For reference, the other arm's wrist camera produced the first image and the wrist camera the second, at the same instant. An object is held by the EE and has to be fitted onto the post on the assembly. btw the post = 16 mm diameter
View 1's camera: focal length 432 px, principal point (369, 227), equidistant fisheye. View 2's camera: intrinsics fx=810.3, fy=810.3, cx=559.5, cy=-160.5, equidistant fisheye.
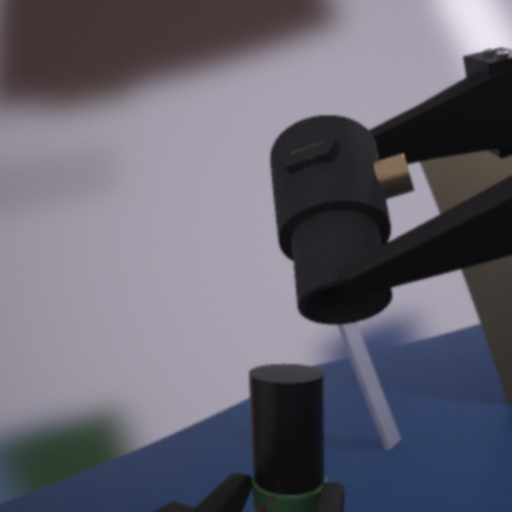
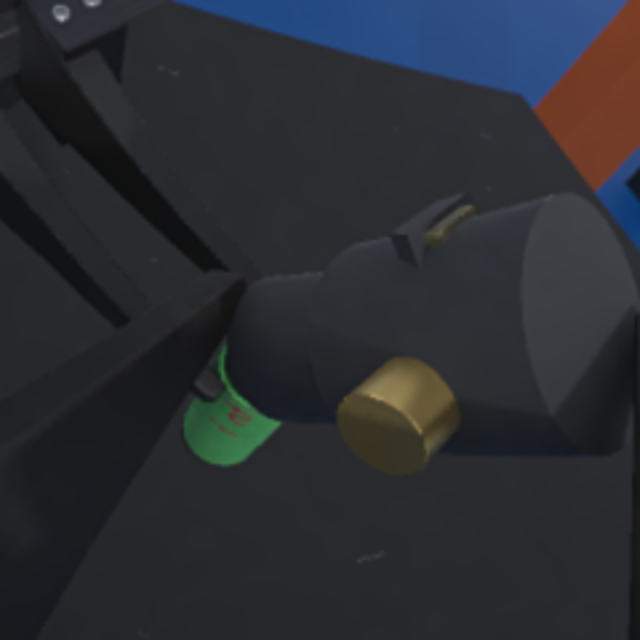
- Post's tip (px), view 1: (286, 372)
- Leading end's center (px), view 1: (345, 304)
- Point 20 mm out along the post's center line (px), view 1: (286, 279)
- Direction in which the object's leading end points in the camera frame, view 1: [0.17, 0.79, -0.59]
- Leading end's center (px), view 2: (282, 349)
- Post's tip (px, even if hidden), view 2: (302, 322)
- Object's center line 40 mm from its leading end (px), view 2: (553, 329)
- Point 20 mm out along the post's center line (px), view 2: (339, 274)
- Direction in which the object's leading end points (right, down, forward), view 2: [-0.88, 0.36, 0.29]
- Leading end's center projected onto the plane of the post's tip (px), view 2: (259, 379)
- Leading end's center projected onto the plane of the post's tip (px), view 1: (344, 373)
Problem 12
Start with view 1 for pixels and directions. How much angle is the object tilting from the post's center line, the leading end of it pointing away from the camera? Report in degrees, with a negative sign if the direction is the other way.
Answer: -34
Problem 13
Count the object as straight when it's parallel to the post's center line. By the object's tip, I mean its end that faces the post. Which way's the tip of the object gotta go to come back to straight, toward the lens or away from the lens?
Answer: Away
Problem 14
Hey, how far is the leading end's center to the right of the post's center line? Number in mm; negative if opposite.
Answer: 12.5
